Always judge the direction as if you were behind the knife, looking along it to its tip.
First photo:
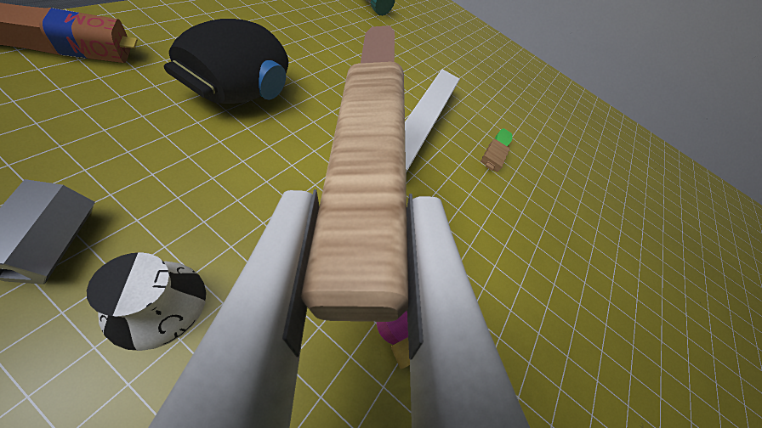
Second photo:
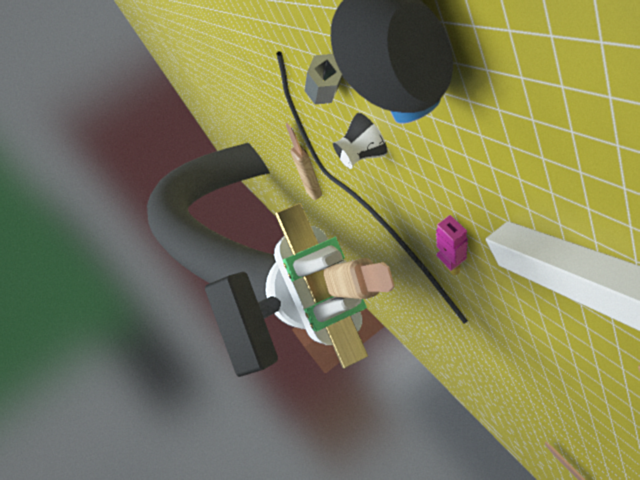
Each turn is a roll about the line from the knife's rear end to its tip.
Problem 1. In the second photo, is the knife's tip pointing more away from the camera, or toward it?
Toward

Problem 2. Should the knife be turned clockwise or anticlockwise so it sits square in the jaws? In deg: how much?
7.5° clockwise

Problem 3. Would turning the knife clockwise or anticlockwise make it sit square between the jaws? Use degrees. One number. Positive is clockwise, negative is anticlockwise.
7.5
